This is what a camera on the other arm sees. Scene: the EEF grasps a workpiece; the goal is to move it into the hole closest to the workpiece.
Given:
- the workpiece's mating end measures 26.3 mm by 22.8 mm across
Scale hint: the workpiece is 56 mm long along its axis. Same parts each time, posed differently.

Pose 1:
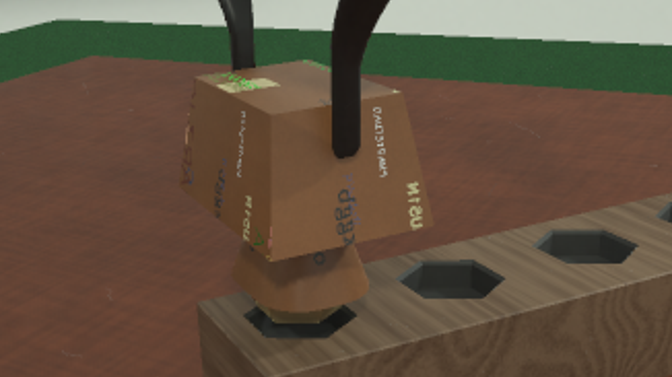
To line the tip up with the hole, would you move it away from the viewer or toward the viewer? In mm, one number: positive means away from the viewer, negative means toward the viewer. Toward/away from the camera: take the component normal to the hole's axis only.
0.0
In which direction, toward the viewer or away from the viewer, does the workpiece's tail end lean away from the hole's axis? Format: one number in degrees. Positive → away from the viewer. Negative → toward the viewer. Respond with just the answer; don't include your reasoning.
0
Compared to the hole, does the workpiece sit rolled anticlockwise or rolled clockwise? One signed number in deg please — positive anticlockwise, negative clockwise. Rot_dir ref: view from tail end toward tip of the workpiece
0

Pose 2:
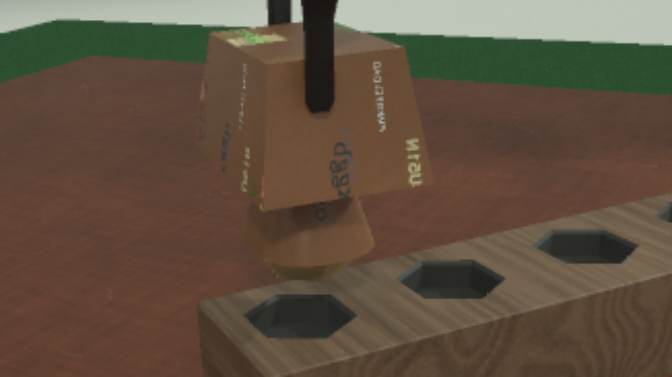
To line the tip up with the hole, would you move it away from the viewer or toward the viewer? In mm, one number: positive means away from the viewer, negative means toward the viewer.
-5.8
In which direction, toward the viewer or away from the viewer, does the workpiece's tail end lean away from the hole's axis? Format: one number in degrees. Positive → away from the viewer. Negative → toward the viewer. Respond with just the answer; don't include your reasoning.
0
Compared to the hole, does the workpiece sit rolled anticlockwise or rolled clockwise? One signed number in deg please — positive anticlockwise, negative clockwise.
-6

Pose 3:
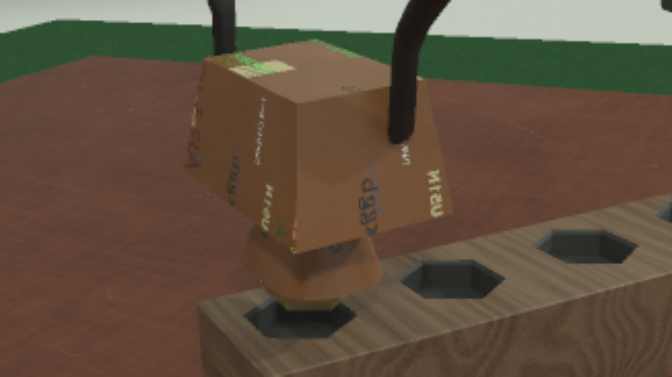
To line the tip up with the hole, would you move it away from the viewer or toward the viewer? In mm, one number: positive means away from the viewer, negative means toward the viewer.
0.6
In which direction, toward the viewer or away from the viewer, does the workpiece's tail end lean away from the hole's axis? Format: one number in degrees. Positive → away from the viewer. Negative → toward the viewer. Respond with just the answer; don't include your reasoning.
-3
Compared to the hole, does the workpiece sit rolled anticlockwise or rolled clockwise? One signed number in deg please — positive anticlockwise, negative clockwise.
3

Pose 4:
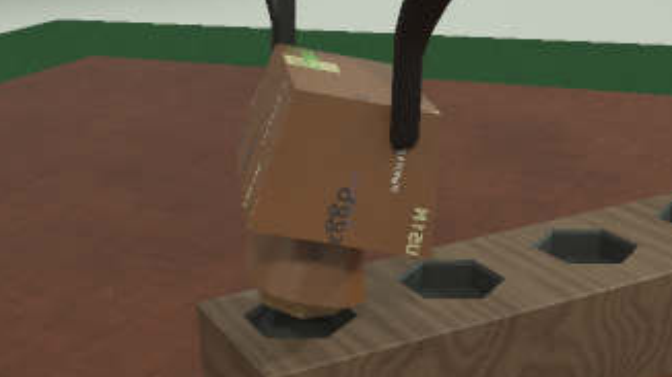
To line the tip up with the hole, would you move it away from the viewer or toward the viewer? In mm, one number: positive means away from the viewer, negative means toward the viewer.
2.7
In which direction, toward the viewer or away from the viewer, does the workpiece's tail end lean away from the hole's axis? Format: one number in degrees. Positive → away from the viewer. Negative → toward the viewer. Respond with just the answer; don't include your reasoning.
0
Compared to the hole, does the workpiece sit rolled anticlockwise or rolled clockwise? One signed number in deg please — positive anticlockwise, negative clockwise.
-20

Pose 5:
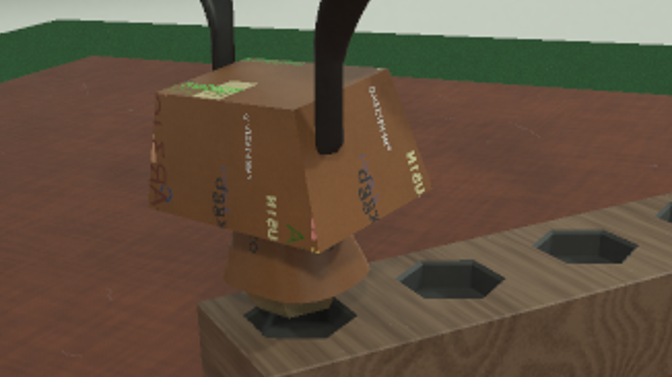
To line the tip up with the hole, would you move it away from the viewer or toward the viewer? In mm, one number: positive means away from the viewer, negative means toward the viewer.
-3.2
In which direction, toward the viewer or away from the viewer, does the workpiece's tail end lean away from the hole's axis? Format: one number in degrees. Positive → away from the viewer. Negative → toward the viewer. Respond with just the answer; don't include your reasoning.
-2
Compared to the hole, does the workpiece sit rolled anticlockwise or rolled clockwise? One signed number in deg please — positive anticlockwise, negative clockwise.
21

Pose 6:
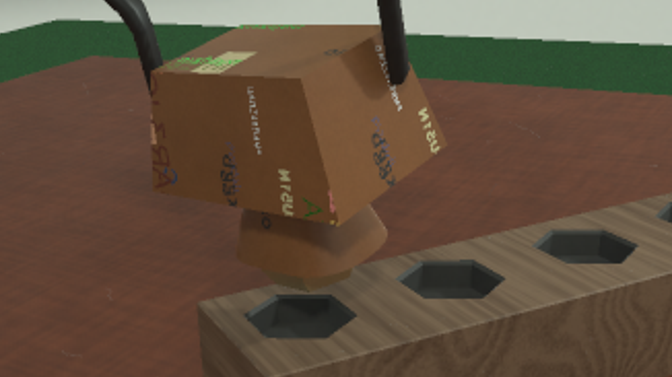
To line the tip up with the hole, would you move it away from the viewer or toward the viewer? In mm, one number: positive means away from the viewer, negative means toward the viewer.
0.2
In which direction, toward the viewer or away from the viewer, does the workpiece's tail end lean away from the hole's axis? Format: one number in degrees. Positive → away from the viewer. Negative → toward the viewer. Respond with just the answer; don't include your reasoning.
-5
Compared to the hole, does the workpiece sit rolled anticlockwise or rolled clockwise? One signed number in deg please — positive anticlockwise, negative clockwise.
23

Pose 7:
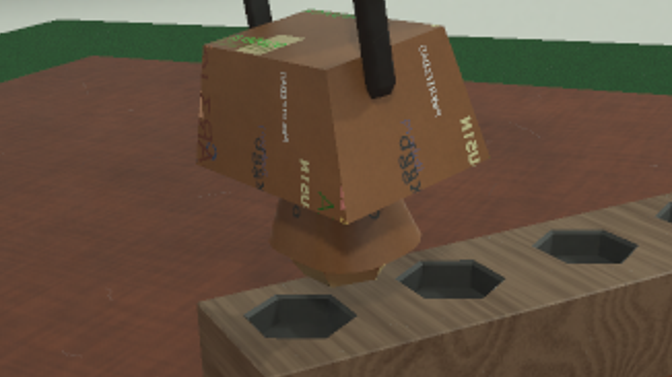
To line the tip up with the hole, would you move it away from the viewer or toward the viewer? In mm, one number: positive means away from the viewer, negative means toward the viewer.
2.6
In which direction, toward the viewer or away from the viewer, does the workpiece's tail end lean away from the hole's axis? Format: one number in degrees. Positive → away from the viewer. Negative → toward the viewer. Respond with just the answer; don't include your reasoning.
-4
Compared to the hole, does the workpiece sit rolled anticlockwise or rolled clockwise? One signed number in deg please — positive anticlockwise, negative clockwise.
11

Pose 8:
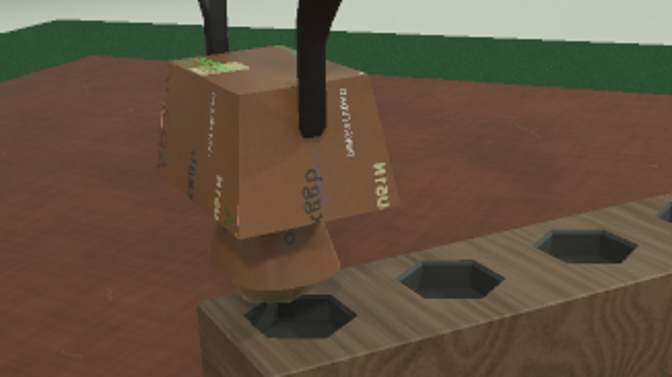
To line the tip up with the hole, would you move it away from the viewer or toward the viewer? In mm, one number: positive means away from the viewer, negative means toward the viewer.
-6.1
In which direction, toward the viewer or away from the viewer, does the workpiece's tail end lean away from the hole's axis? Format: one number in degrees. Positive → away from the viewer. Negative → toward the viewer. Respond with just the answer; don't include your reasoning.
0
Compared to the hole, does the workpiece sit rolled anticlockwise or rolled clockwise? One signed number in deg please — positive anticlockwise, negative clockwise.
0
